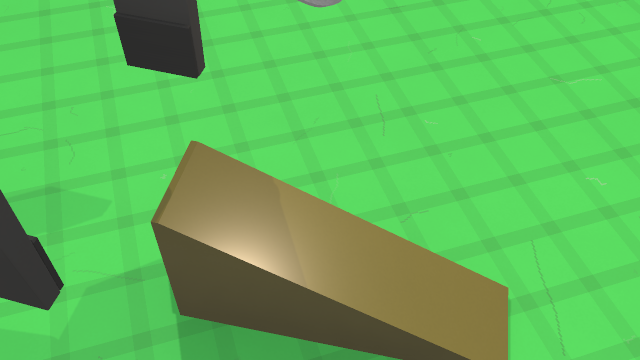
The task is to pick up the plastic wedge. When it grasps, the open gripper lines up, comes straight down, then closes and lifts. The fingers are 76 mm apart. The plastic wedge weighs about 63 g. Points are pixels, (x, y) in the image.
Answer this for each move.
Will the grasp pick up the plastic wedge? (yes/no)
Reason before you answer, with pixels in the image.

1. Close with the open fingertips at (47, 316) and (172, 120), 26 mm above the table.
Way in: clear.
Between the pads: nothing. They close 9 mm to the side of it.
Answer: no
